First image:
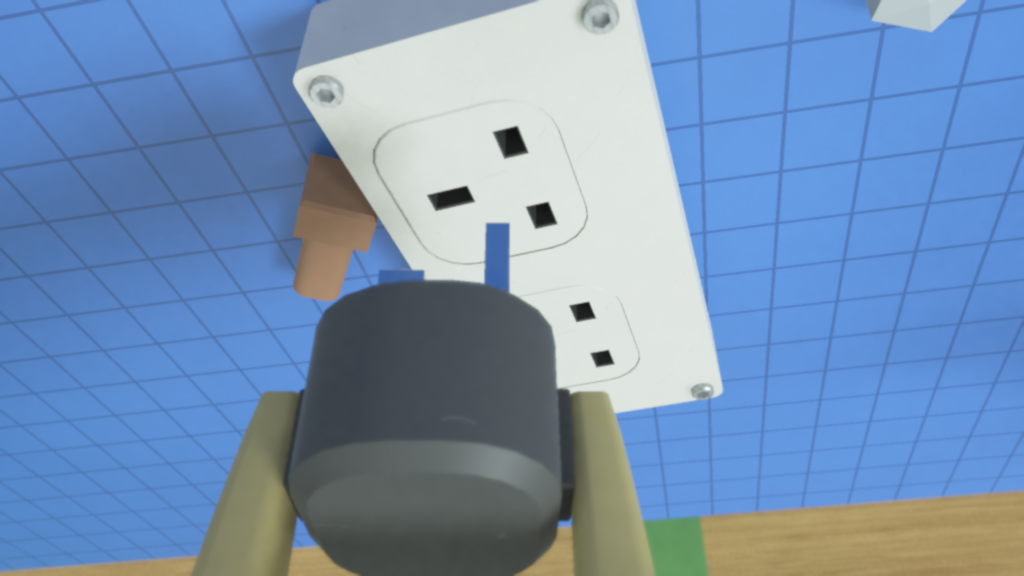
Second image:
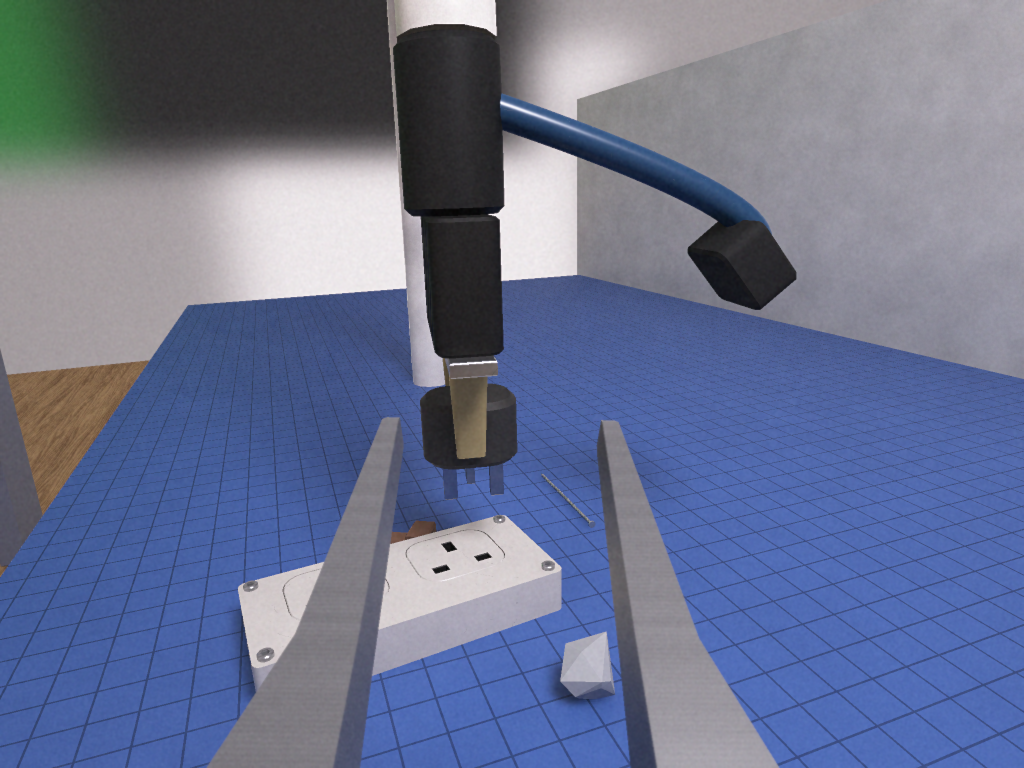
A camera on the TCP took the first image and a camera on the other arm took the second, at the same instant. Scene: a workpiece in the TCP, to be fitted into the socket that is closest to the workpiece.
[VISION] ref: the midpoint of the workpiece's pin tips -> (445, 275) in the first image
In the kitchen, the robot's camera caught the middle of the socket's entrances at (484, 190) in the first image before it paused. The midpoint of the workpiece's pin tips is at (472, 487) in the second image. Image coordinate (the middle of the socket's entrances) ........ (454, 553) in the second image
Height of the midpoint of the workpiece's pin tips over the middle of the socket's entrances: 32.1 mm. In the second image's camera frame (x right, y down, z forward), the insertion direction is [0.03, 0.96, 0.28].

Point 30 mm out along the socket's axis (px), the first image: (480, 302)
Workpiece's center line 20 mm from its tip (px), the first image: (439, 369)
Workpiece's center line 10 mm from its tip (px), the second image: (471, 468)
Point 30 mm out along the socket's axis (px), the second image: (451, 498)
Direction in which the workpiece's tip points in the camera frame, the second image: [0.03, 0.96, 0.28]
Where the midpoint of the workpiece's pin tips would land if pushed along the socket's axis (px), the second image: (474, 545)
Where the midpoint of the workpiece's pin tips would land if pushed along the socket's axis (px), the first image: (453, 152)
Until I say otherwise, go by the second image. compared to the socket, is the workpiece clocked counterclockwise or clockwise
clockwise
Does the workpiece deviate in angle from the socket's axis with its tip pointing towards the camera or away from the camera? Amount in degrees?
0 deg
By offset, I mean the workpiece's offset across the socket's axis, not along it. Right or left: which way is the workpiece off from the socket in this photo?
It's off to the right.
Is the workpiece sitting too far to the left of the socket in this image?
No
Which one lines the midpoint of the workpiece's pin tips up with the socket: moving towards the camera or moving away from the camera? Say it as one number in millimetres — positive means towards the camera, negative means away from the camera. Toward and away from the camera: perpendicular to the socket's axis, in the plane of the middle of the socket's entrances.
7
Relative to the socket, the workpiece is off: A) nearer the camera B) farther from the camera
B
